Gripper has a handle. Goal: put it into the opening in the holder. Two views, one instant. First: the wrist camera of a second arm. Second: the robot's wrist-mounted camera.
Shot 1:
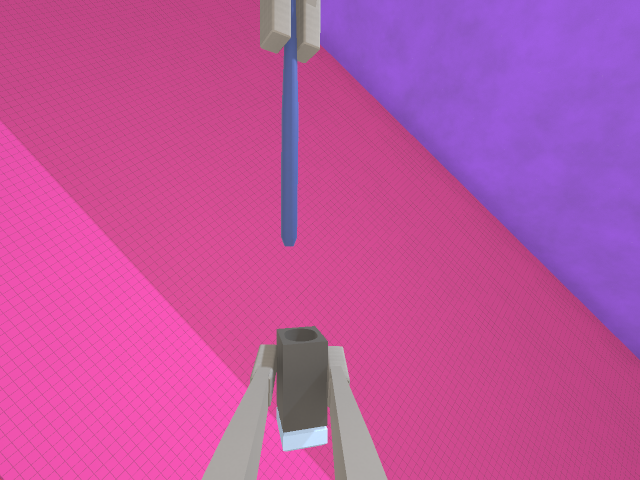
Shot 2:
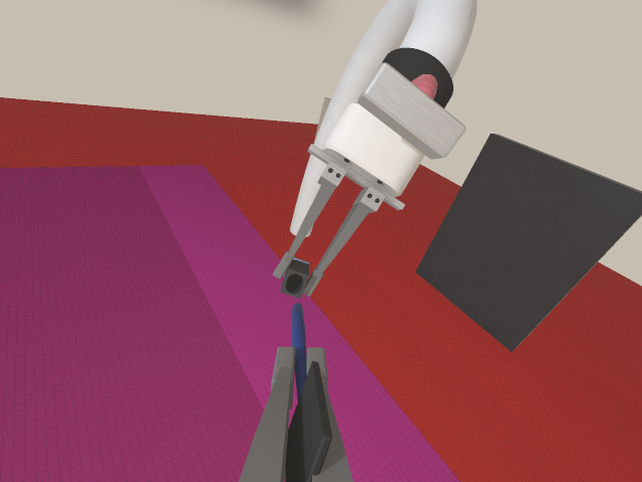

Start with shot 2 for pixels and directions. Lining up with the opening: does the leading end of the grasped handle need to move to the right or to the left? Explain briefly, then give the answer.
Leading end at [296, 308], opening at [294, 283]
Gap along the axis ≈ 40.0 mm
Pushed straight in, it lands at [298, 289]
Its miss has a component of 4.5 px to the right
Scale that way ≈ 1.16 px/mm
Offset = 4.5 / 1.16 = 3.9 mm
=> Left

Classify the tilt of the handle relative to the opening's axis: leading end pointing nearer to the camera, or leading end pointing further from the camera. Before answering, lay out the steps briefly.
If it were straight, the handle would be seen about 23° from end-on
It's seen about 17° from end-on
Its back end leans 23 - 17 = 6° nearer to the camera, so its leading end points further from the camera
=> Further

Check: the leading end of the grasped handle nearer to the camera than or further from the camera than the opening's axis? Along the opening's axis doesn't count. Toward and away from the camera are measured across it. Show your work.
Shot 2: leading end at [296, 308], opening at [294, 283]
Shot 1: leading end at [288, 245], opening at [300, 334]
Let g be the gap along the axis, d the offset away from shot 2's camera, and s the offset to the right in shot 2
s ≈ 3.9 mm
In shot 2 it looks 17.3 mm out along the axis: 0.33 g + 0.94 d - 0.02 s = 17.3
In shot 1 it looks 38.9 mm out along the axis: 0.95 g + 0.28 d - 0.13 s = 38.9
Solving: g = 40.2 mm, d = 4.4 mm
=> Further

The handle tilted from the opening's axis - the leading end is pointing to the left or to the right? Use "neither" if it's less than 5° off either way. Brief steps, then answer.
Leading end at [296, 308]
50 mm back along its center line: [298, 333]
If it were straight, that would be at [294, 342]
The difference has a component of 3.5 px to the right
At about 1.73 px/mm, that's 3.5 / 1.73 = 2.0 mm
Its back end leans asin(2.0 / 50) = 2° that way, so its leading end points to the left
=> neither

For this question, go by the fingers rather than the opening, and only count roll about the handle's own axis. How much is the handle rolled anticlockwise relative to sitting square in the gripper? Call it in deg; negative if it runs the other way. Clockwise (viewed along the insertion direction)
-17
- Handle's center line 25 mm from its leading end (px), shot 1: [289, 190]
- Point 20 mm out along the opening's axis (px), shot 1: [300, 290]
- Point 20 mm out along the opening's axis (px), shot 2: [293, 292]
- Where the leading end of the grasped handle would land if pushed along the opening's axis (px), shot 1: [288, 333]
